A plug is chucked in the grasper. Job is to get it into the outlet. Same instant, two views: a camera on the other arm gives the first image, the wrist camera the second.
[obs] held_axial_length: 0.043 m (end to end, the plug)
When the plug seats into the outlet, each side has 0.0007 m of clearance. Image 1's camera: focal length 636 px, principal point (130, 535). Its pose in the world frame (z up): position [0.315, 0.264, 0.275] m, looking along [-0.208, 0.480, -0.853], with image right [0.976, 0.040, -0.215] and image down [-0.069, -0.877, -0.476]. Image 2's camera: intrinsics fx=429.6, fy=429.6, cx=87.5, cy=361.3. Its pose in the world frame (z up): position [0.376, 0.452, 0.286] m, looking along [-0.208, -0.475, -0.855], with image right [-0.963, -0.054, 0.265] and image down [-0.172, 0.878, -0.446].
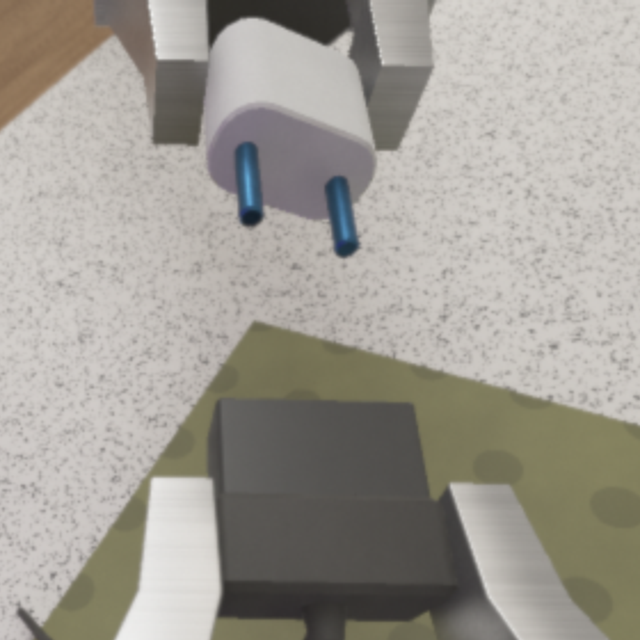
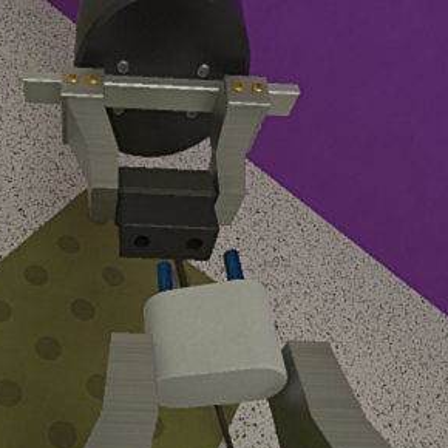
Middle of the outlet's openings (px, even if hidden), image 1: (304, 422)
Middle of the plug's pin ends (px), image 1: (300, 234)
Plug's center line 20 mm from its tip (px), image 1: (290, 158)
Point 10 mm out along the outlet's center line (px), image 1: (299, 377)
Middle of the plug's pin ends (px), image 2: (196, 259)
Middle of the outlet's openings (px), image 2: (167, 244)
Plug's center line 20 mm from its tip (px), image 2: (204, 313)
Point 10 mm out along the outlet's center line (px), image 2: (170, 263)
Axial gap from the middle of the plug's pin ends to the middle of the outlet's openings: 27.0 mm
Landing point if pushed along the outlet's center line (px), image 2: (186, 203)
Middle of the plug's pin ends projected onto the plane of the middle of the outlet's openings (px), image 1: (315, 363)
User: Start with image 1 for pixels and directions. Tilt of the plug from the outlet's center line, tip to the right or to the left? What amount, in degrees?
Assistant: 0.5 deg right
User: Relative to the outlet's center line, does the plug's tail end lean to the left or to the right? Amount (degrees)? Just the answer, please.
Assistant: 0.5 deg left
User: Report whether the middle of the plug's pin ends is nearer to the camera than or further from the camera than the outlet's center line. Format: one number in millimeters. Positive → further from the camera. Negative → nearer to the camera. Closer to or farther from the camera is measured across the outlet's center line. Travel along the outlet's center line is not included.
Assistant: -17.1
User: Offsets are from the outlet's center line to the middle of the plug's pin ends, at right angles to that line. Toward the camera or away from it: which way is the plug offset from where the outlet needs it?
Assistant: Toward
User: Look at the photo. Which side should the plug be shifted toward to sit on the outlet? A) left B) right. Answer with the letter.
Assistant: A
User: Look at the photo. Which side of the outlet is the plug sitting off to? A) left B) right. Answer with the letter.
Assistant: B
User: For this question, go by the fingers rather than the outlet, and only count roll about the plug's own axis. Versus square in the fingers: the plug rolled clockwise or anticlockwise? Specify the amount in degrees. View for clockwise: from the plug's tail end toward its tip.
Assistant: 17.9 deg anticlockwise
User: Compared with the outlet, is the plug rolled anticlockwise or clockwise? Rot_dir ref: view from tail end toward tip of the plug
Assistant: Anticlockwise
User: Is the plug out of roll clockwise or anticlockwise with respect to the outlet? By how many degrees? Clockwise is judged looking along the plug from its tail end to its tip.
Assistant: 17.9 deg anticlockwise
